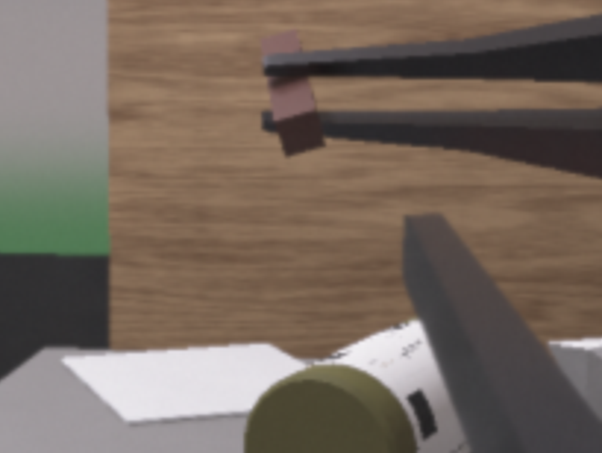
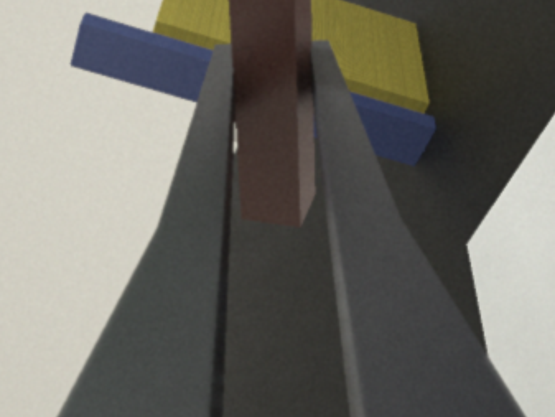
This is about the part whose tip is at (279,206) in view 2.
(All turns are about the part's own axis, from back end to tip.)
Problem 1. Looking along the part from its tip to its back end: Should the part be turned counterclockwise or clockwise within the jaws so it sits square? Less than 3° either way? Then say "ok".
Clockwise

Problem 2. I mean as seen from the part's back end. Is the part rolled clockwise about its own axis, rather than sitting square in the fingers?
Yes

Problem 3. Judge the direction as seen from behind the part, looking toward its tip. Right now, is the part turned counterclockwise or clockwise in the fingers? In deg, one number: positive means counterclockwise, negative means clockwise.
-17

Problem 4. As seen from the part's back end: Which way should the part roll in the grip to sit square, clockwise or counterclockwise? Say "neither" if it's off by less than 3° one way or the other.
Counterclockwise
